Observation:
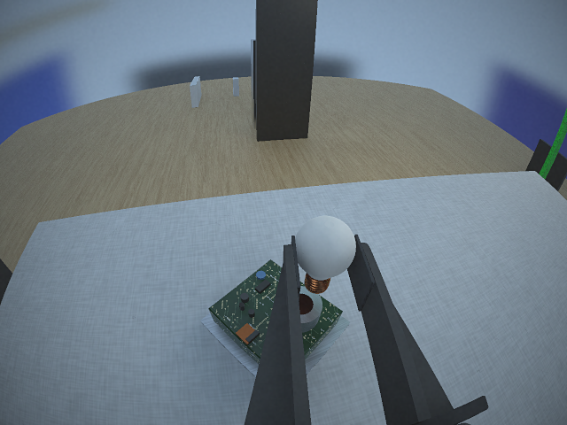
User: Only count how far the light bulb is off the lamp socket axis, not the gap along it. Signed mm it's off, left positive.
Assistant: -6 mm
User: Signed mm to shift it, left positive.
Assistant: 6 mm
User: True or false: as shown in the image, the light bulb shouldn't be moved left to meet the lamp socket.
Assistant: False
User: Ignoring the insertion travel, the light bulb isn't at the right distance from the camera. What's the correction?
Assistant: Bring it closer to the camera.
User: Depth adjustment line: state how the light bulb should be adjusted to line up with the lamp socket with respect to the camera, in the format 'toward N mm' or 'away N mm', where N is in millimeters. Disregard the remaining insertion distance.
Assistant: toward 5 mm
